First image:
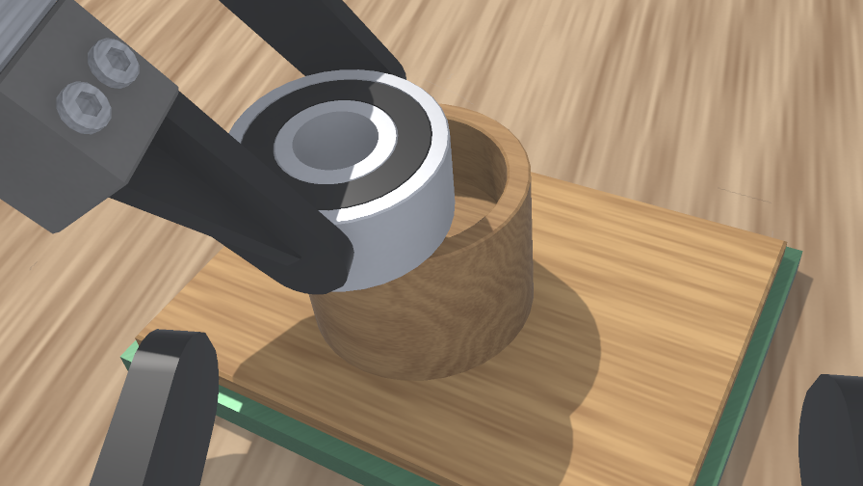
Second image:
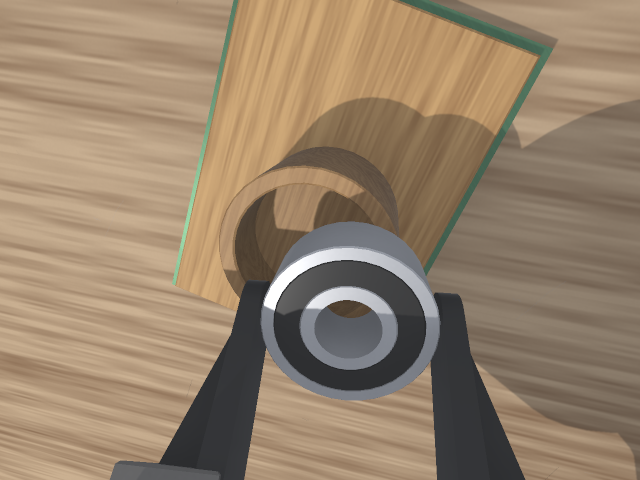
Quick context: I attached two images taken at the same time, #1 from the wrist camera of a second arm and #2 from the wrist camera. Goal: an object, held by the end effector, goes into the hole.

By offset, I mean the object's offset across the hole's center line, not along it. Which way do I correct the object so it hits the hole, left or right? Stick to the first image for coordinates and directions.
right

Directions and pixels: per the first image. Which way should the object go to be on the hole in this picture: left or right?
right

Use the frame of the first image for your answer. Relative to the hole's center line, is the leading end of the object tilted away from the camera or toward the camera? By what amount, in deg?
Away, 5°

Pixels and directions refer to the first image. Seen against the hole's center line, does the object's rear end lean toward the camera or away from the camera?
Toward

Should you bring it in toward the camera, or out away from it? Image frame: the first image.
Out away from it

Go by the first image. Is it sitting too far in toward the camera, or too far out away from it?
Too far in toward the camera

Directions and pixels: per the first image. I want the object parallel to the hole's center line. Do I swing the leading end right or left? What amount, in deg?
Right, 1°
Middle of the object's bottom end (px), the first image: [349, 208]
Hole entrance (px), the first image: [405, 174]
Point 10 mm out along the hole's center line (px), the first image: [398, 130]
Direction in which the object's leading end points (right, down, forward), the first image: [0.07, 0.66, 0.75]
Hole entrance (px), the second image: [305, 258]
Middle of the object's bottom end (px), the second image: [350, 293]
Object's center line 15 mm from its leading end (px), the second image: [348, 328]
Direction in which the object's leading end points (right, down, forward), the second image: [0.10, -0.34, 0.94]
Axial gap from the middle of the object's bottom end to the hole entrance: 0.0016 m
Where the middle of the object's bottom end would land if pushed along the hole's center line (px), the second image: [350, 290]
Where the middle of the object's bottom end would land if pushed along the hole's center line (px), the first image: [351, 215]
